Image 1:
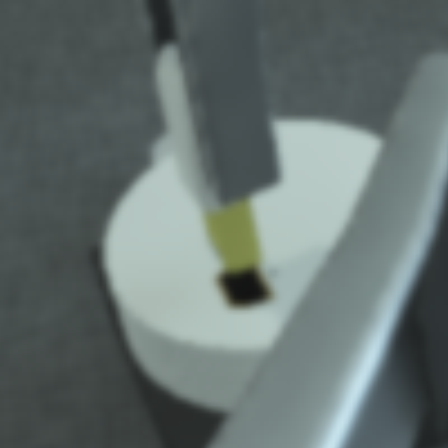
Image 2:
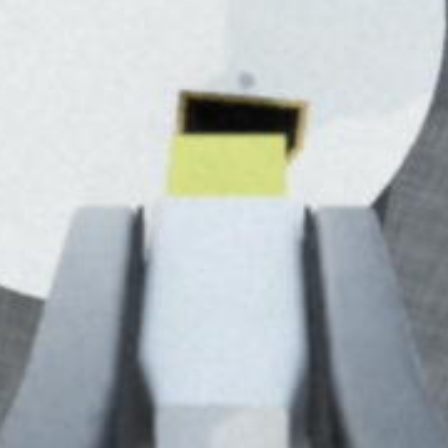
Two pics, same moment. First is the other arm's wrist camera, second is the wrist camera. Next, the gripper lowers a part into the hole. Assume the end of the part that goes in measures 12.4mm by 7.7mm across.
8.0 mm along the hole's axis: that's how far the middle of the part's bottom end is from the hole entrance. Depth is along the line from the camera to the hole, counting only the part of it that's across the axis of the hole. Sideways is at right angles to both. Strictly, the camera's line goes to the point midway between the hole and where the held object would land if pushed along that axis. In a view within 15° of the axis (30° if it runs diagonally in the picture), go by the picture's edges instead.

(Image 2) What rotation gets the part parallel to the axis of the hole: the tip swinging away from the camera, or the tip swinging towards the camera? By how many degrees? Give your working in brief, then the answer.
Tip at x=227, y=165
30 mm back along its center line: x=224, y=317
If it were straight, that would be at x=227, y=320
The difference has a component of 2.8 px towards the camera
At about 8.78 px/mm, that's 2.8 / 8.78 = 0.3 mm
Its tail end leans asin(0.3 / 30) = 1° that way, so its tip points away from the camera
Answer: towards, 1°

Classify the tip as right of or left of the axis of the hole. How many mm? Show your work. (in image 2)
Tip at x=227, y=165, hole at x=239, y=134
Gap along the axis ≈ 8.0 mm
Pushed straight in, it lands at x=227, y=131
Its miss has a component of 12.7 px left
Scale that way ≈ 8.77 px/mm
Offset = 12.7 / 8.77 = 1.4 mm
Answer: left, 1.4 mm

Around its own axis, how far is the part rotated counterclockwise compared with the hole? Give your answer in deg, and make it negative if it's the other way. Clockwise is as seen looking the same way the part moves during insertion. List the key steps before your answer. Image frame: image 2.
Across its tip, its midline runs from x=170, y=165 to x=283, y=166
Matched to the hole, that would run from x=170, y=160 to x=283, y=171
So it's rolled about 6° counterclockwise
Answer: +6
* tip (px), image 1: x=234, y=252
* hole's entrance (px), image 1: x=242, y=284
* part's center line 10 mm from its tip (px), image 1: x=226, y=215
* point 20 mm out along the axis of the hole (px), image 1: x=225, y=212
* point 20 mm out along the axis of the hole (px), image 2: x=241, y=224
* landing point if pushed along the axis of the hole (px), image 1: x=241, y=279
